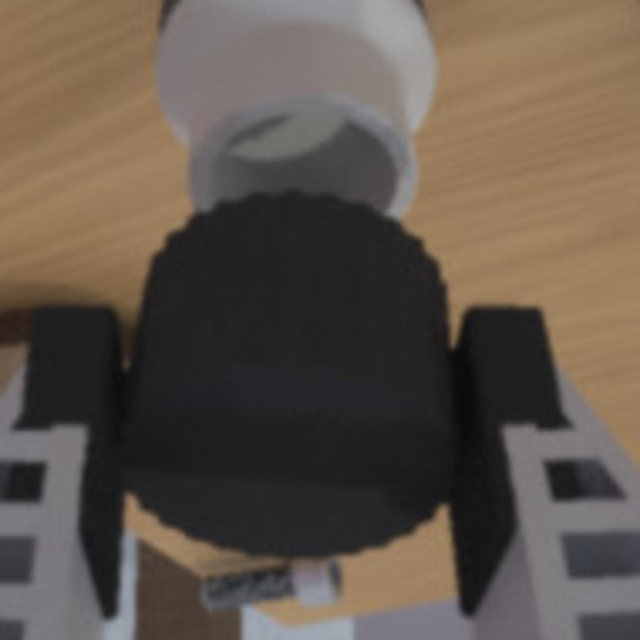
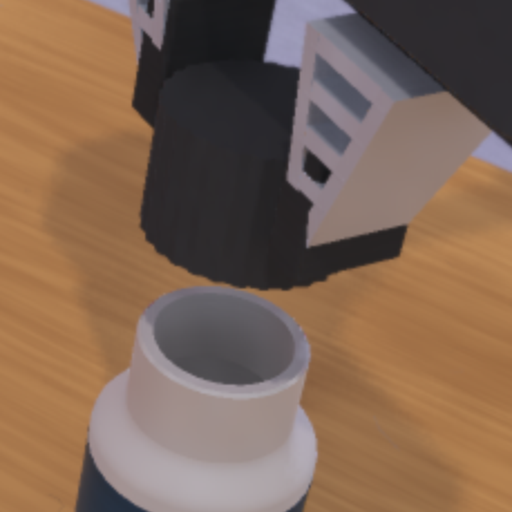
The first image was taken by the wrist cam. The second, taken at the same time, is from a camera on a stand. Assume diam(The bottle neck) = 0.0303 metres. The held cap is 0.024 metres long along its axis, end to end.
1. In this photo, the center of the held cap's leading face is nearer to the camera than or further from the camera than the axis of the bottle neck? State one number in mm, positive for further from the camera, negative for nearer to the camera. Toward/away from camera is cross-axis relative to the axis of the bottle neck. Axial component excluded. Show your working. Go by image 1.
Image 1: leading end at (295, 305), bottle neck at (303, 186)
Image 2: leading end at (244, 232), bottle neck at (224, 337)
Let g be the gap along the axis, d the offset away from image 1's camera, and s the offset to the right in image 1
s ≈ -1.7 mm
In image 1 it looks 13.8 mm out along the axis: 0.68 g + 0.73 d + 0.01 s = 13.8
In image 2 it looks 17.9 mm out along the axis: 0.78 g - 0.42 d - 0.45 s = 17.9
Solving: g = 21.4 mm, d = -1.0 mm
Final answer: -1.0
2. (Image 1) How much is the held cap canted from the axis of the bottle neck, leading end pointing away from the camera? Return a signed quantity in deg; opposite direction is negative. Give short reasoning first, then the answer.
Leading end at (295, 305)
20 mm back along its center line: (286, 446)
If it were straight, that would be at (301, 452)
The difference has a component of 5.6 px nearer to the camera
At about 5.13 px/mm, that's 5.6 / 5.13 = 1.1 mm
Its back end leans asin(1.1 / 20) = 3° that way, so its leading end points further from the camera
Final answer: 3
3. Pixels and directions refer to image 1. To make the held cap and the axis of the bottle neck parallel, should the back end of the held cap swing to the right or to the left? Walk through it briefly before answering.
Leading end at (295, 305)
20 mm back along its center line: (286, 446)
If it were straight, that would be at (301, 452)
The difference has a component of 14.6 px to the left
At about 9.59 px/mm, that's 14.6 / 9.59 = 1.5 mm
Its back end leans asin(1.5 / 20) = 4° that way, so its leading end points to the right
Final answer: Right
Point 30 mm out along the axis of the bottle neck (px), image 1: (313, 370)
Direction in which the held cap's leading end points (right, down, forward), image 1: [0.08, -0.76, 0.64]
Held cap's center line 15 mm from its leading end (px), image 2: (259, 154)
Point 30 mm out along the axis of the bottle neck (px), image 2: (253, 197)
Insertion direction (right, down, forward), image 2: [-0.10, 0.79, 0.60]
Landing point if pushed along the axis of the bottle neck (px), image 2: (223, 330)
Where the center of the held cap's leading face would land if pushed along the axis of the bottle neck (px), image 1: (289, 181)
